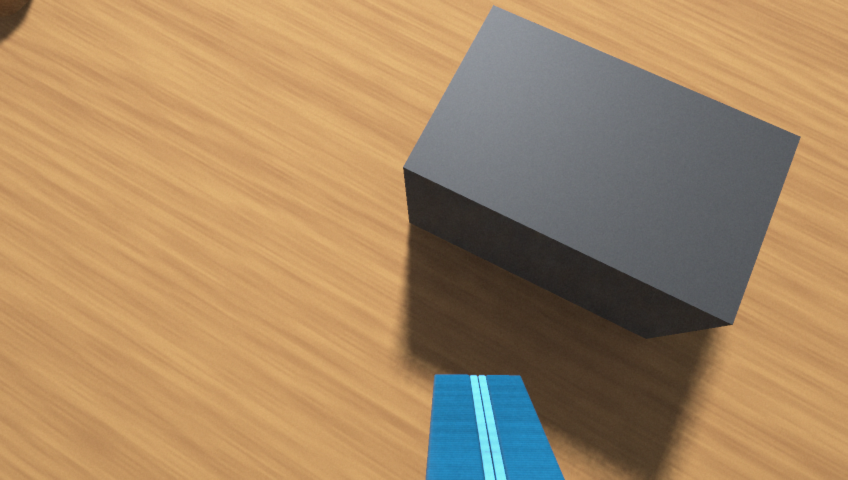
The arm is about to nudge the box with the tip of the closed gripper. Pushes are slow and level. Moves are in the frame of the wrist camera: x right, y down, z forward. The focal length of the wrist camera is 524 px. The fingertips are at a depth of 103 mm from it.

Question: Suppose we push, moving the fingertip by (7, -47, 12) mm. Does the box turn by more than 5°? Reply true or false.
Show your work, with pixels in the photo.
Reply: The push goes from (476, 412) to (503, 181).
In the photo, it goes mostly up.
The center of mass is at (576, 186). Projected to the push's height, it's at (588, 170).
The push's line passes left of the center of mass.
Pushing up, left of the center of mass, turns it clockwise.
Answer: true
